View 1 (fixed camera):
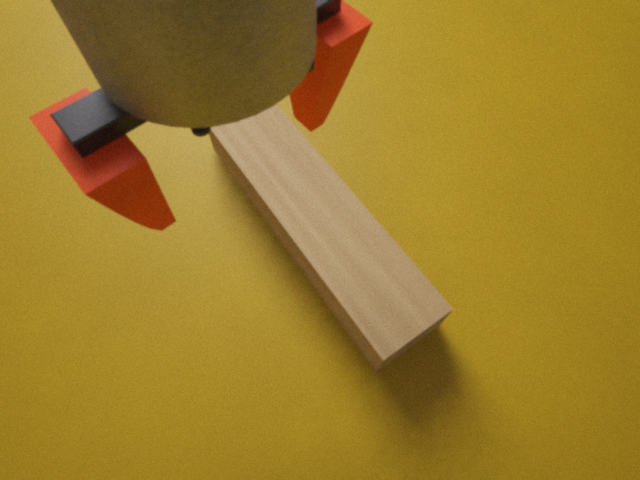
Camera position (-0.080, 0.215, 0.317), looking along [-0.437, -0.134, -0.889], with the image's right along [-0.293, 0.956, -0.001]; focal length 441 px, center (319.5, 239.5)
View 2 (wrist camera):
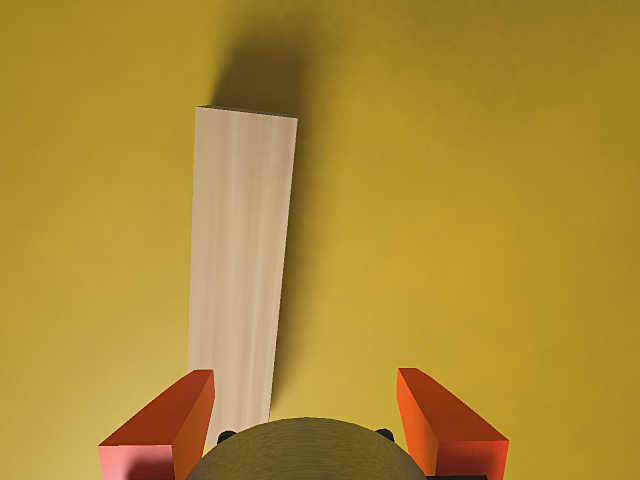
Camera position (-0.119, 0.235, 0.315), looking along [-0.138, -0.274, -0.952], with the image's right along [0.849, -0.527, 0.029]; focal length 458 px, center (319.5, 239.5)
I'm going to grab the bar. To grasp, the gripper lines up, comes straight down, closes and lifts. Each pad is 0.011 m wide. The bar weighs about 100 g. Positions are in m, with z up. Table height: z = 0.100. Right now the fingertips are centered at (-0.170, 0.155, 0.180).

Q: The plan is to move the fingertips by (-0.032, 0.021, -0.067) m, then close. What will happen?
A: It's held firmly, and lifts cleanly.

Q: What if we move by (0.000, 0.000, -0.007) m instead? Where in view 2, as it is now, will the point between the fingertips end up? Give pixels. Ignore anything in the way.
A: (306, 370)

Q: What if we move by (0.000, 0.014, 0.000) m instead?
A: (284, 352)
